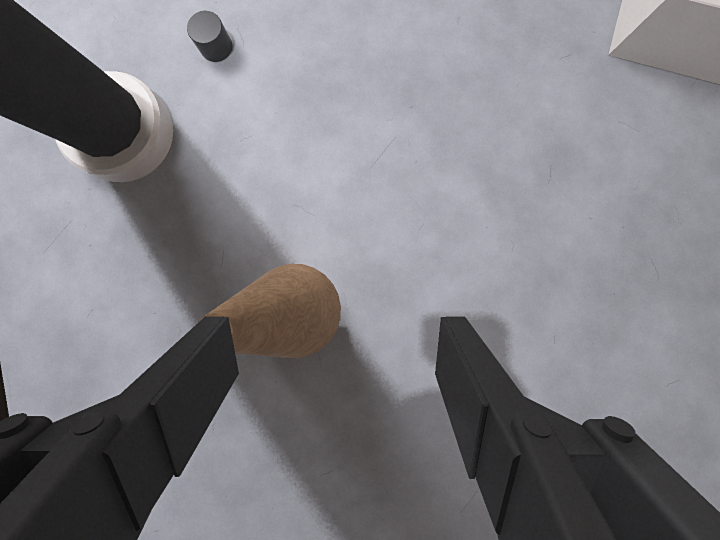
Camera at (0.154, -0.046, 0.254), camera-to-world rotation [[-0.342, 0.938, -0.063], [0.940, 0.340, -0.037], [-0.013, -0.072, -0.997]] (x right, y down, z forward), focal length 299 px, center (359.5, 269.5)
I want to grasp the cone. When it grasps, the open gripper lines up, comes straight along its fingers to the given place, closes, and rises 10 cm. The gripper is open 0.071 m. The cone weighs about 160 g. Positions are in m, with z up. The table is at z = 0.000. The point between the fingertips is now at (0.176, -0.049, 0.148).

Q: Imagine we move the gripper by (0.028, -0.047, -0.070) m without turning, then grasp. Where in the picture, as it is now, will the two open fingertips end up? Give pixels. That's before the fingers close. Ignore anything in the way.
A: (194, 342) and (315, 342)

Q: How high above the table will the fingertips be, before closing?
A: 0.078 m

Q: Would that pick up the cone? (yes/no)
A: yes
